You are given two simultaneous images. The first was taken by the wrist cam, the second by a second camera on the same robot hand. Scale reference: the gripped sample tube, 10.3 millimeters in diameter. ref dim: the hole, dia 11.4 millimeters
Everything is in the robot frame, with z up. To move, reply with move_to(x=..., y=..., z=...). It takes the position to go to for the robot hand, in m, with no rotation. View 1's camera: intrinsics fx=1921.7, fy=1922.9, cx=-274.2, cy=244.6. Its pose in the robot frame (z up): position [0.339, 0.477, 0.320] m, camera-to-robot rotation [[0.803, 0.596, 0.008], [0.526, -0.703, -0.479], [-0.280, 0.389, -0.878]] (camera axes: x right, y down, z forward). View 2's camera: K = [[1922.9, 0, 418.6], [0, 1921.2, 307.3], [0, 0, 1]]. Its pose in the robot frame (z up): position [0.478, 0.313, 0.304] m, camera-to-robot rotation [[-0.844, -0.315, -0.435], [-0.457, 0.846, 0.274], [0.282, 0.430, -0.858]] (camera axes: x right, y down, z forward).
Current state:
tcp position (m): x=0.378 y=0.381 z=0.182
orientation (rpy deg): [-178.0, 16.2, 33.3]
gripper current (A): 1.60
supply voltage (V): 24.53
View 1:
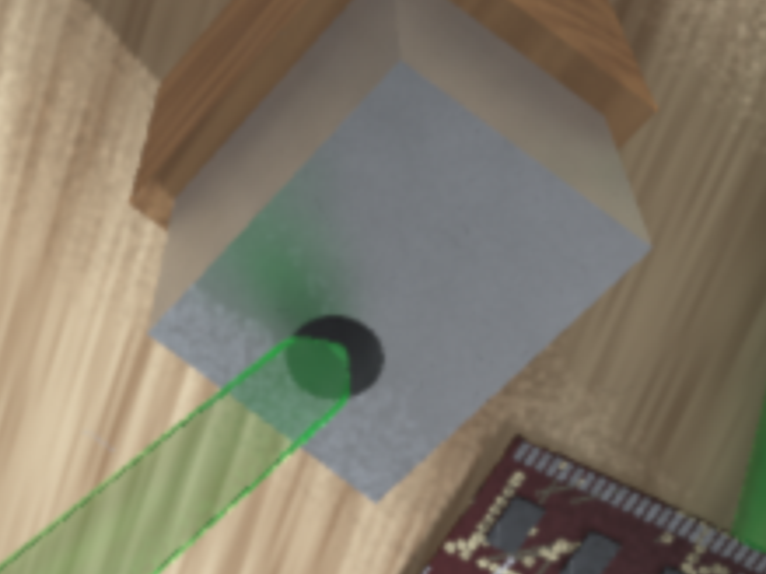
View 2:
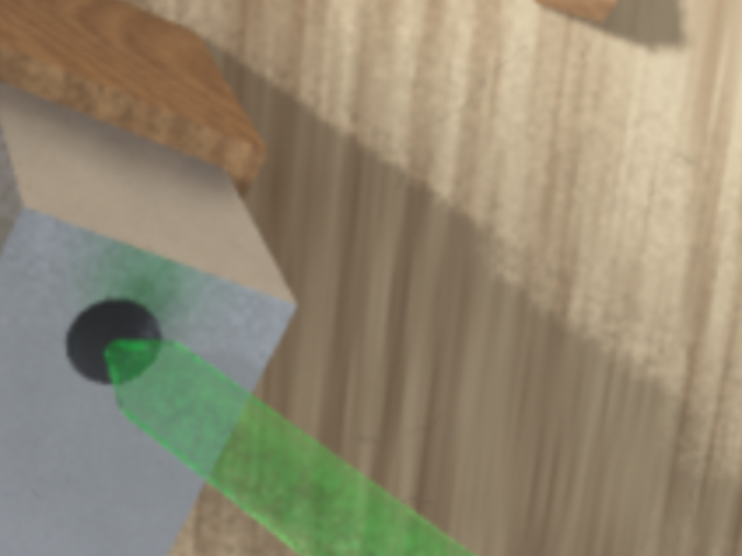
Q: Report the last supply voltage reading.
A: 24.53 V
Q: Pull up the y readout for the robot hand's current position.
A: 0.381
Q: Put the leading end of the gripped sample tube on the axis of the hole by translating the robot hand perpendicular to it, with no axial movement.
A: move_to(x=0.378, y=0.380, z=0.182)
